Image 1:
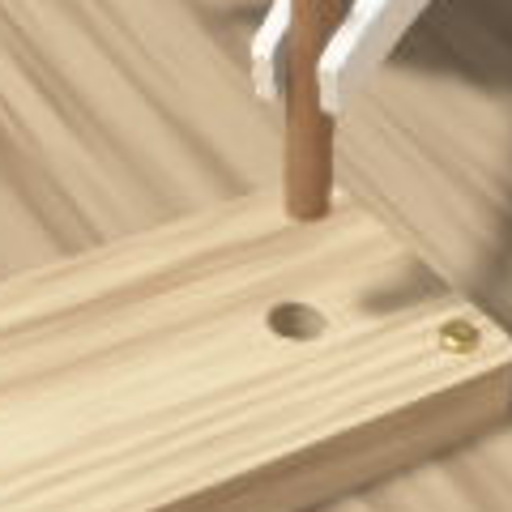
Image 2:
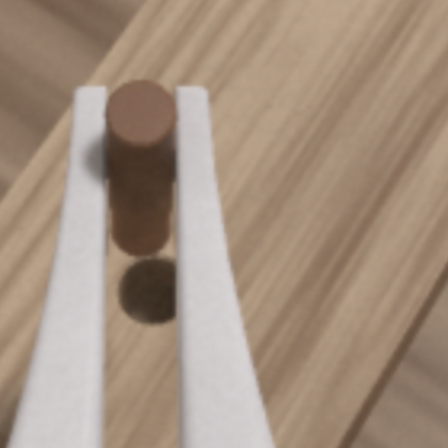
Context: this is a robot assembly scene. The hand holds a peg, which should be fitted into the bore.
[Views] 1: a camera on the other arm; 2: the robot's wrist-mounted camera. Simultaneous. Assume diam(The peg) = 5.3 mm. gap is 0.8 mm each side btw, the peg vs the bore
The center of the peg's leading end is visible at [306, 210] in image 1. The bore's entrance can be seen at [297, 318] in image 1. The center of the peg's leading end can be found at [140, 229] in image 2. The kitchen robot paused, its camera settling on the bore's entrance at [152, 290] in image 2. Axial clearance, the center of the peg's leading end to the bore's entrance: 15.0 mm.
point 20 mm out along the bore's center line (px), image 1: [309, 173]
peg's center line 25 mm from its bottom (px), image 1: [313, 4]
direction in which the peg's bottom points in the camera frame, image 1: [-0.01, 0.91, 0.40]
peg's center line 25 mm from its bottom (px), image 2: [140, 125]
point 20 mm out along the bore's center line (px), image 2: [136, 204]
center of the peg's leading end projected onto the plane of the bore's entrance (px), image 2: [152, 291]
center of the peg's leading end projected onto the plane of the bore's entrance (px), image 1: [298, 318]
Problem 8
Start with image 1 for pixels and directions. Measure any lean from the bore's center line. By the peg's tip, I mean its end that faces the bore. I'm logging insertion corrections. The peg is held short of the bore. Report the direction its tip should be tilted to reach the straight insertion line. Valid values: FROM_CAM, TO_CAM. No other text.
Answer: FROM_CAM
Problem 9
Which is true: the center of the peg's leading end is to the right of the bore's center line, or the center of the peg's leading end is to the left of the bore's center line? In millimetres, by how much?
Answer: 0.0 mm
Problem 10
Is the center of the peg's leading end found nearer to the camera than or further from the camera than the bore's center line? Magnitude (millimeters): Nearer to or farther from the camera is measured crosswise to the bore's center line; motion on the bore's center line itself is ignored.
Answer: further, 0.1 mm
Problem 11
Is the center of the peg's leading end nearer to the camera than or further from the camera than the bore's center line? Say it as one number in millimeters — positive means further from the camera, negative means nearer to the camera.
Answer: 0.1
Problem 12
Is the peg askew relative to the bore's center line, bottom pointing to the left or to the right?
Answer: right
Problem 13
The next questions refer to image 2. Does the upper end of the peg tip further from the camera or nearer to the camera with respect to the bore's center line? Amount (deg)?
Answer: nearer, 6°
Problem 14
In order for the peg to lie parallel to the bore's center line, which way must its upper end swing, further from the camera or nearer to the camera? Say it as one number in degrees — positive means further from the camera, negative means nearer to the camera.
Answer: 6
